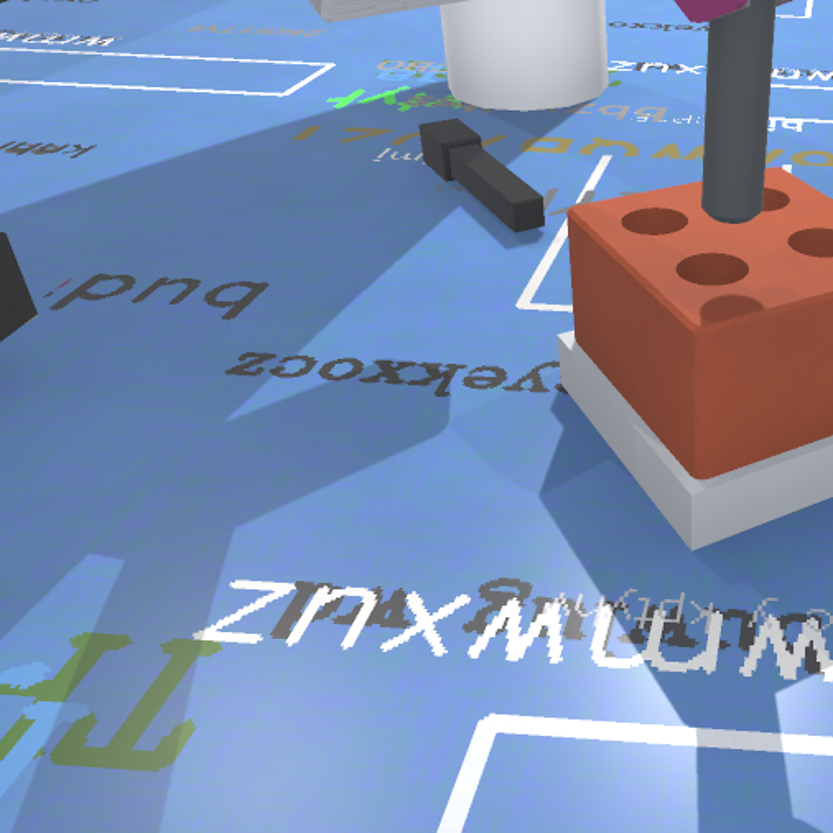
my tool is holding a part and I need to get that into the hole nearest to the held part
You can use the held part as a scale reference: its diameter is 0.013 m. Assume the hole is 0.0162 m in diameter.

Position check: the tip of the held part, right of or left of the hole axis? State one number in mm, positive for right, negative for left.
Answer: 4.0

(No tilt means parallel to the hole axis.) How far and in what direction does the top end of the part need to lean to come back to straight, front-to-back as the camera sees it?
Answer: 3° toward the camera

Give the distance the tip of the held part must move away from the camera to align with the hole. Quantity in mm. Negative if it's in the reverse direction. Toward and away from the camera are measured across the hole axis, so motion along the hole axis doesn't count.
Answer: 3.5

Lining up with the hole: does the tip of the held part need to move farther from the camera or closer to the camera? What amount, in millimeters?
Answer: farther, 3.5 mm

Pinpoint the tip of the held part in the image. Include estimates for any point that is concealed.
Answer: (731, 216)

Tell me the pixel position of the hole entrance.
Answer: (712, 268)

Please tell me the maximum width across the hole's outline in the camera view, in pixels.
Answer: 73 px

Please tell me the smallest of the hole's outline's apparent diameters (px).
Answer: 33 px

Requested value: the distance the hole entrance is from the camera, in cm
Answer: 23.4 cm

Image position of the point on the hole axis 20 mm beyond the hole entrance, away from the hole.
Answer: (712, 185)

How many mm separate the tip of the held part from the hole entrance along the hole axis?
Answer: 14.4 mm

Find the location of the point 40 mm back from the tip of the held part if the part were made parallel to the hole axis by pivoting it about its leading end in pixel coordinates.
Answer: (733, 29)

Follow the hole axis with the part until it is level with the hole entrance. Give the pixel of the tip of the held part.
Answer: (730, 276)
